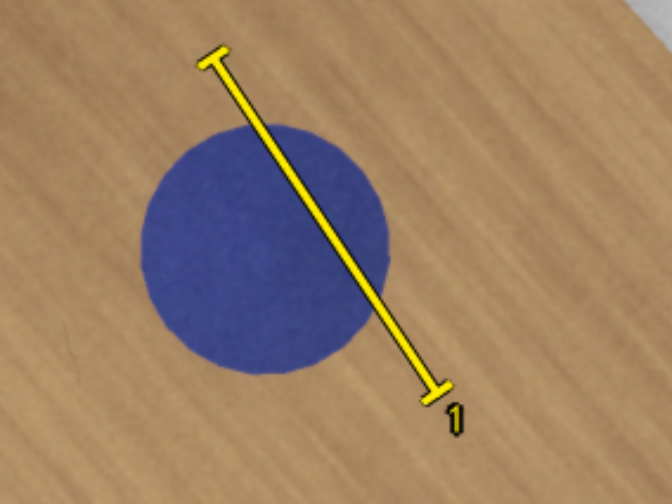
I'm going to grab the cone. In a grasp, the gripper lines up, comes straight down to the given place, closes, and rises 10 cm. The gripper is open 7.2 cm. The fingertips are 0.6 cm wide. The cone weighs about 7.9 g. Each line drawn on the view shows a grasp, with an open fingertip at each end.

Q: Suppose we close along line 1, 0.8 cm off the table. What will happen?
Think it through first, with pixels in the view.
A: Open fingertips: (213, 57) and (437, 393)
Way in: clear.
The fingers overlap it by 0.1 cm from their tips.
They meet a corner or a slope.
That's too steep for friction to hold.
Answer: It slips out as the fingers close.
